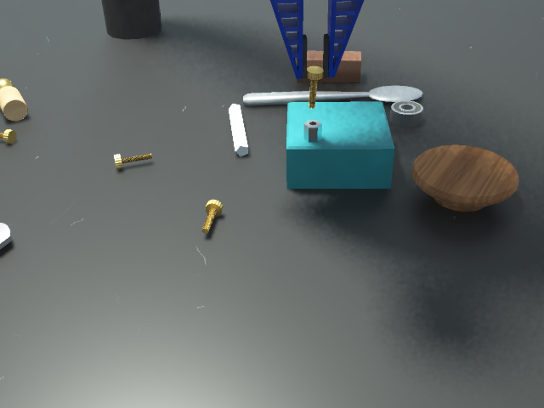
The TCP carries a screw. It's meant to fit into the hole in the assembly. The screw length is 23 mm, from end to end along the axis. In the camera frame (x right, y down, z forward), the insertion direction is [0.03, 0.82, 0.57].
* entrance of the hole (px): (313, 123)
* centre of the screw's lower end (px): (311, 107)
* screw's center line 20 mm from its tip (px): (314, 75)
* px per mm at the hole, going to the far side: 0.8
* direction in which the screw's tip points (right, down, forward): [-0.04, 0.78, 0.62]
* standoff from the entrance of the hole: 9.6 mm
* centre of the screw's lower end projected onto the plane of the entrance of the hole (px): (311, 122)

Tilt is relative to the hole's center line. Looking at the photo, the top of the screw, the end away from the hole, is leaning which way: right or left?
right

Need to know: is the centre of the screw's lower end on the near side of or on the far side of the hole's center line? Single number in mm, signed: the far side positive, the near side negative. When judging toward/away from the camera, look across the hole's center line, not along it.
1.7
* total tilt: 5°
